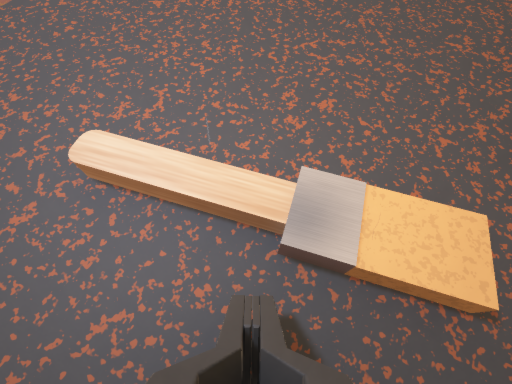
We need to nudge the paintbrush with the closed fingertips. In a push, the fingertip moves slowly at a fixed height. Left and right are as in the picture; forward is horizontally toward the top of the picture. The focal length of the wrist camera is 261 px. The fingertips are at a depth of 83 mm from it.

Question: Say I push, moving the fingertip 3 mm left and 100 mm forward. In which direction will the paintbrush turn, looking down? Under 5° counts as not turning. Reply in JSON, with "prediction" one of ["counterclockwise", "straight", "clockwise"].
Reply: {"prediction": "clockwise"}

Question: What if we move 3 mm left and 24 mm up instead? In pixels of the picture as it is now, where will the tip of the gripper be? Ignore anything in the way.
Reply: (240, 320)
